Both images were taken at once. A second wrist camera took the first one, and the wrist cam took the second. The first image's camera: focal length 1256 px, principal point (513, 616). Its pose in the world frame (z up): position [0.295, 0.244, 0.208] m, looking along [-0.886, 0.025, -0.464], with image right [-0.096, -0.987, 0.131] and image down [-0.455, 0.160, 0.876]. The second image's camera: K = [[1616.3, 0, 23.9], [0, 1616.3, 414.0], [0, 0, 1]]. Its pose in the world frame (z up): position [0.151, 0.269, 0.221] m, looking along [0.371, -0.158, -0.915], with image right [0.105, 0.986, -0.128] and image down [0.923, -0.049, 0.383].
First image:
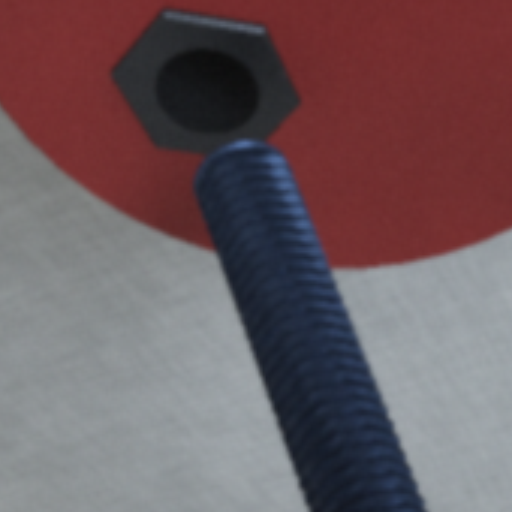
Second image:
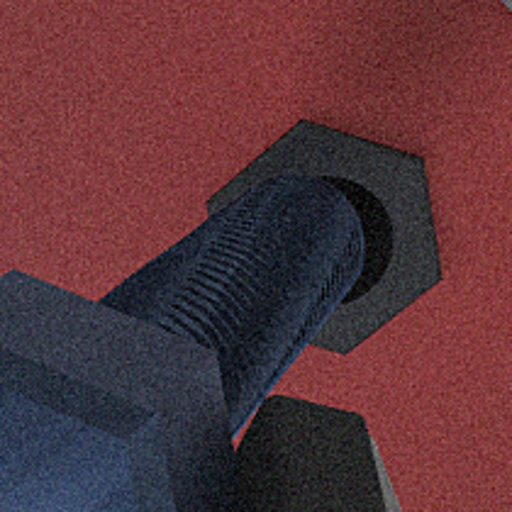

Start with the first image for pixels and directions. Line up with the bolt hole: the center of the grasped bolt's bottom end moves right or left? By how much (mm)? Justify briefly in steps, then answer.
Tip at (241, 176), bolt hole at (207, 93)
Gap along the axis ≈ 10.9 mm
Pushed straight in, it lands at (238, 112)
Its miss has a component of 30.0 px right
Scale that way ≈ 8.49 px/mm
Offset = 30.0 / 8.49 = 3.5 mm
Answer: 3.5 mm left
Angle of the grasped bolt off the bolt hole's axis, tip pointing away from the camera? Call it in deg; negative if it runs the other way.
-2
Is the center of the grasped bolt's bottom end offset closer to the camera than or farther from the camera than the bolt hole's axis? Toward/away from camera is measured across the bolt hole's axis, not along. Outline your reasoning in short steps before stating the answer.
The first image: tip at (241, 176), bolt hole at (207, 93)
The second image: tip at (295, 242), bolt hole at (324, 242)
Let g be the gap along the axis, d the offset away from the first image's camera, and s the offset to the right in the first image
s ≈ 3.5 mm
In the first image it looks 8.9 mm out along the axis: 0.63 g + 0.78 d - 0.01 s = 8.9
In the second image it looks -0.4 mm out along the axis: 0.29 g - 0.89 d - 0.35 s = -0.4
Solving: g = 10.9 mm, d = 2.6 mm
Answer: Farther
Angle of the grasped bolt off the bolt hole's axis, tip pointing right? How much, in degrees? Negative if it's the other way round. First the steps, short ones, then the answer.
Tip at (241, 176)
30 mm back along its center line: (316, 376)
If it were straight, that would be at (249, 376)
The difference has a component of 67.4 px right
At about 9.39 px/mm, that's 67.4 / 9.39 = 7.2 mm
Its back end leans asin(7.2 / 30) = 14° that way, so its tip points left
Answer: -14
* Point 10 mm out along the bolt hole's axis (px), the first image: (209, 151)
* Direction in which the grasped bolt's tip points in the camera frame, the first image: [-0.36, -0.86, 0.37]
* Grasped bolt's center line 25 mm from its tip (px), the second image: (221, 314)
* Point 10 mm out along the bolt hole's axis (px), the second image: (329, 276)
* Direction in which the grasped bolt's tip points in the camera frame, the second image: [0.35, -0.29, 0.89]
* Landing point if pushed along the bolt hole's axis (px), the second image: (292, 207)
